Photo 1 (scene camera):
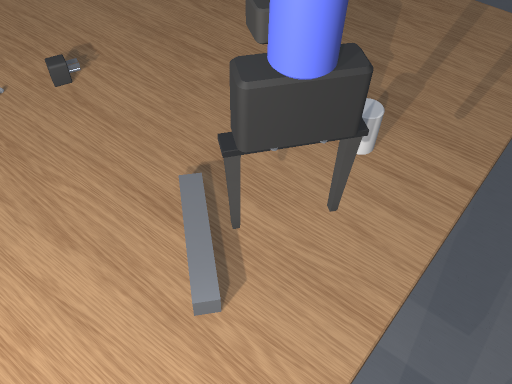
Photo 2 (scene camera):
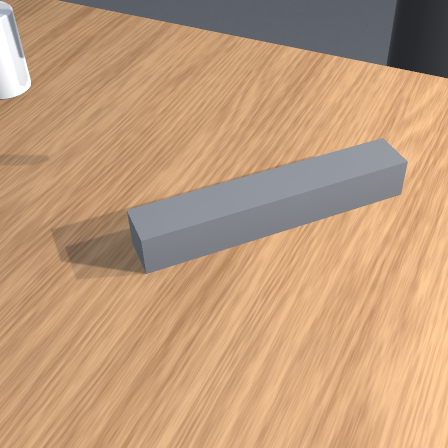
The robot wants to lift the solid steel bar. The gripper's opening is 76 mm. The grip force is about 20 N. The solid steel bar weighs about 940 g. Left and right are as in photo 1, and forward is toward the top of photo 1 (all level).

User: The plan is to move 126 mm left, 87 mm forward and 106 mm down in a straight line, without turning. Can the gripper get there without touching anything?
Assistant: Yes.
